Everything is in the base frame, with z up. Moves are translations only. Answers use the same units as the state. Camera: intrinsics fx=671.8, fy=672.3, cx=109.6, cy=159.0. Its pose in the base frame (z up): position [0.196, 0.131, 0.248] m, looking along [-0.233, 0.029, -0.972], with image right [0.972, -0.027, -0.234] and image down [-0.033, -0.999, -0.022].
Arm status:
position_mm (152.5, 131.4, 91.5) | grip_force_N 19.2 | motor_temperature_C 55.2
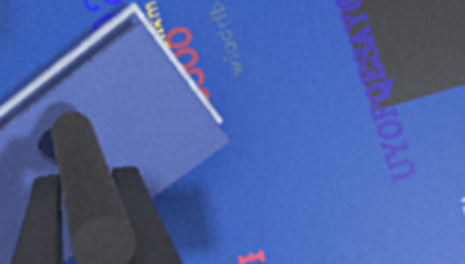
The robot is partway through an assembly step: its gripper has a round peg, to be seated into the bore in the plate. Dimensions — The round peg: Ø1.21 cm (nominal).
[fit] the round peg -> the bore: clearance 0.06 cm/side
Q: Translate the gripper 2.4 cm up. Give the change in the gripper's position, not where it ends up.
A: (0.0, 0.0, 24.0)
